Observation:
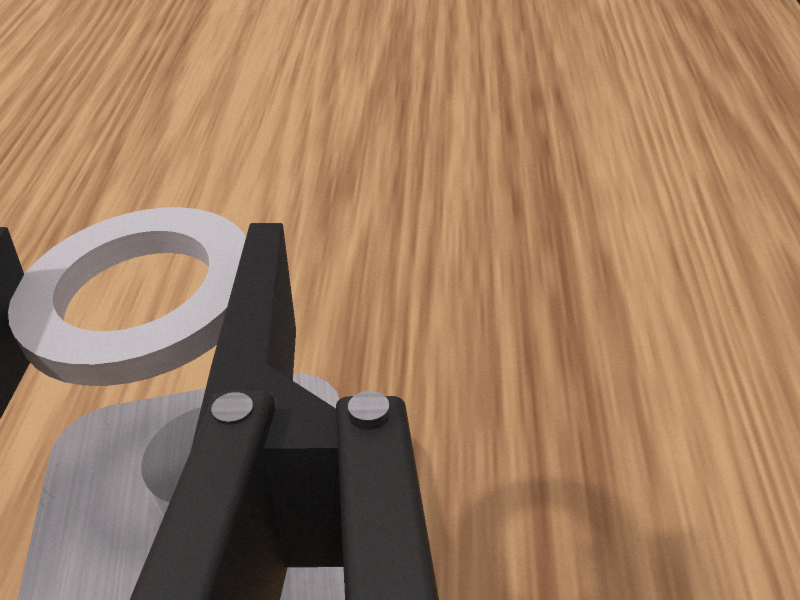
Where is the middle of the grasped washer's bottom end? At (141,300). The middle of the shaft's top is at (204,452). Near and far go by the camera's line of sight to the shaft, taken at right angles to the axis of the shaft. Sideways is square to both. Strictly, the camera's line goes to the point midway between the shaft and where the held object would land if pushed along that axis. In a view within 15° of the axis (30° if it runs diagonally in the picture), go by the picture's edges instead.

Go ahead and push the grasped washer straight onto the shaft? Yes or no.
Yes. It's lined up and straight, so push it straight on.
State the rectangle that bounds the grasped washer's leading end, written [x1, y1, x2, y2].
[20, 229, 257, 386]
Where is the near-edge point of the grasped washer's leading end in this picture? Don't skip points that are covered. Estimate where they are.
(171,372)
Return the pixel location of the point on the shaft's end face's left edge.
(143,479)
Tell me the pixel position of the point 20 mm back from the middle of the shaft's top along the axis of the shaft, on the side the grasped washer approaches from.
(173,378)
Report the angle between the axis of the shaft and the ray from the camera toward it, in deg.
43.0°
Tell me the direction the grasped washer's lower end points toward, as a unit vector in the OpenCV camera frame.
[0.11, 0.75, 0.65]
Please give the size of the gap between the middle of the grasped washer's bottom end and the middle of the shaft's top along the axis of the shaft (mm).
37.8 mm
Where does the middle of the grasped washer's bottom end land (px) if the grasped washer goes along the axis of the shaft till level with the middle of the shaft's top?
(204,450)
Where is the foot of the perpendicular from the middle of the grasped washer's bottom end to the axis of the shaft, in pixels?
(140,301)
